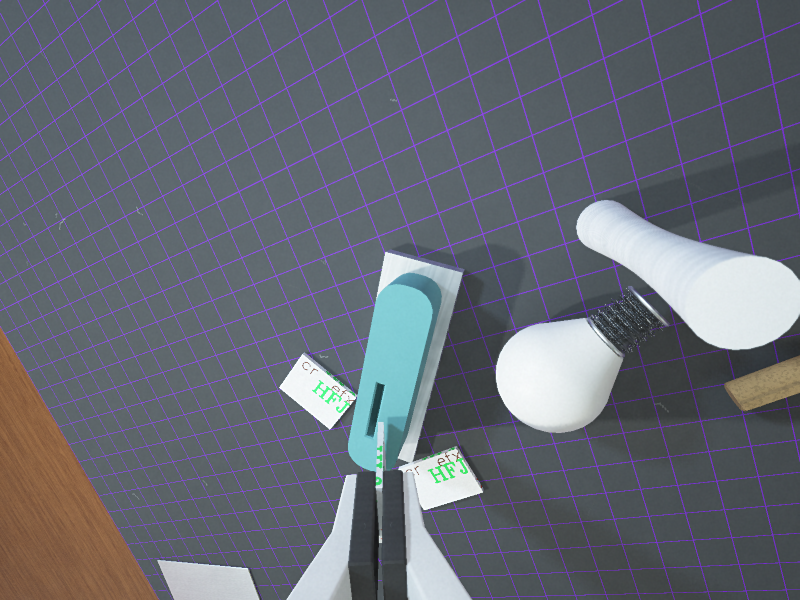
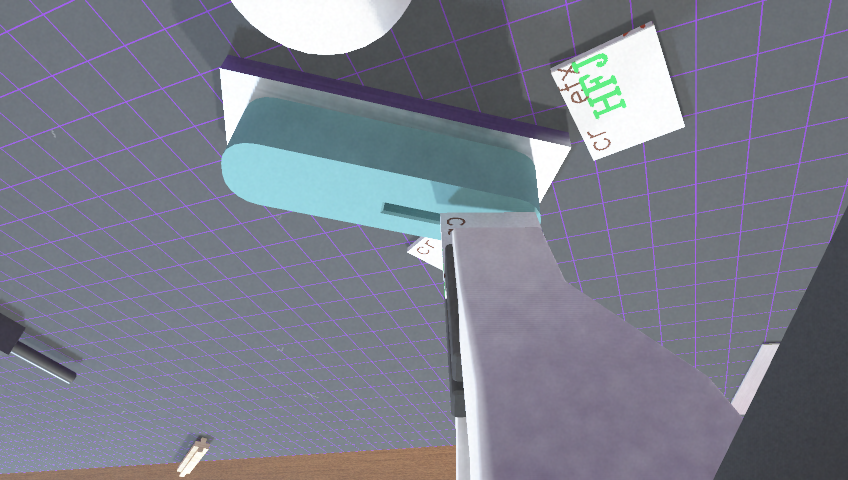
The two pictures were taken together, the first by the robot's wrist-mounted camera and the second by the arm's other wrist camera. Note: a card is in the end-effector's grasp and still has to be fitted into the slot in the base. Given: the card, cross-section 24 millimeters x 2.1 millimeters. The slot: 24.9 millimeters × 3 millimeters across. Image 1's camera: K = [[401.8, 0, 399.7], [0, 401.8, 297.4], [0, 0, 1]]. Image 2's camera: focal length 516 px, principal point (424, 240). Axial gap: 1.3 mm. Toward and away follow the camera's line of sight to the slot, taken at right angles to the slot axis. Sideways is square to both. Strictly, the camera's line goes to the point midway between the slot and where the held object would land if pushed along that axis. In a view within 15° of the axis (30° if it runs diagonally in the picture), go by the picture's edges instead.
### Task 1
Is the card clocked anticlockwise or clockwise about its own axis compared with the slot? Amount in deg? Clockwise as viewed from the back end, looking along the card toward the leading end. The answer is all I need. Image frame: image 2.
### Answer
Anticlockwise, 13°
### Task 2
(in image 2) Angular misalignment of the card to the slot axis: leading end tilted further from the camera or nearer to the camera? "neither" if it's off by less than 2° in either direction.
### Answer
Further
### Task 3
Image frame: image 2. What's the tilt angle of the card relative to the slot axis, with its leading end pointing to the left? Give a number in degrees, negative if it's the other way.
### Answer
5
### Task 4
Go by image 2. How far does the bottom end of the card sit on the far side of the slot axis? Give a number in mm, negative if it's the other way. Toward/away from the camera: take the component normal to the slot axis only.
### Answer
-3
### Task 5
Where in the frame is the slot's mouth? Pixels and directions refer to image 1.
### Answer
(374, 411)
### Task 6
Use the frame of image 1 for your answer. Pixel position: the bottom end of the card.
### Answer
(382, 446)
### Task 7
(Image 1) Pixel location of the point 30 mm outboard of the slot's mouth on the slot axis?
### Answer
(344, 461)
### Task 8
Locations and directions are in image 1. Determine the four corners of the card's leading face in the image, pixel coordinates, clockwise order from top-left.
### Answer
(378, 421), (383, 421), (386, 470), (381, 470)
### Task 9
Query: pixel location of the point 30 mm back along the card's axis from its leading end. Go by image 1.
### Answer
(381, 511)
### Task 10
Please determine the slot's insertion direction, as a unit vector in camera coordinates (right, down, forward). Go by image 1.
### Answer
[0.27, -0.28, 0.92]
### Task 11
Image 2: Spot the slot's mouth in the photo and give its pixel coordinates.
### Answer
(430, 217)
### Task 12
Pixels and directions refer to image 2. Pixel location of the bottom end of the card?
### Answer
(487, 215)
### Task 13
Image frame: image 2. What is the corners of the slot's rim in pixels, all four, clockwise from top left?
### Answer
(384, 204), (478, 222), (475, 230), (382, 211)
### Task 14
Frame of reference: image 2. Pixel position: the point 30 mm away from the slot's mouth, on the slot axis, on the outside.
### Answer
(422, 315)
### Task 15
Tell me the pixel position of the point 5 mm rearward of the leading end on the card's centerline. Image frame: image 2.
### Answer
(489, 225)
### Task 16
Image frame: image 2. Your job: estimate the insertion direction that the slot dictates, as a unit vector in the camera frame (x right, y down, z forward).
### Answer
[0.07, -0.76, 0.65]
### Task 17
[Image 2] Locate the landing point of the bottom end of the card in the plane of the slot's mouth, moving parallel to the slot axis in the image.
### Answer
(487, 211)
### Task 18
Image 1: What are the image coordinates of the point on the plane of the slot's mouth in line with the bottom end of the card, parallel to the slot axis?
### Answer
(383, 444)
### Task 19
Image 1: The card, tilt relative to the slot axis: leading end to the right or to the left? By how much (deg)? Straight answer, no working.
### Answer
Left, 17°
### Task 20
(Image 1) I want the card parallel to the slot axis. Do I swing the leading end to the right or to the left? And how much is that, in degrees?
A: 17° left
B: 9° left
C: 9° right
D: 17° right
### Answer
D
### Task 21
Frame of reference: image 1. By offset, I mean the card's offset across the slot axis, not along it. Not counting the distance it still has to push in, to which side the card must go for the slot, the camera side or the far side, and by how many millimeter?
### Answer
To the camera side, 12 mm.
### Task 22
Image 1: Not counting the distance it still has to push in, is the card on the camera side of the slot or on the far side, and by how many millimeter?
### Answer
On the far side, 12 mm.
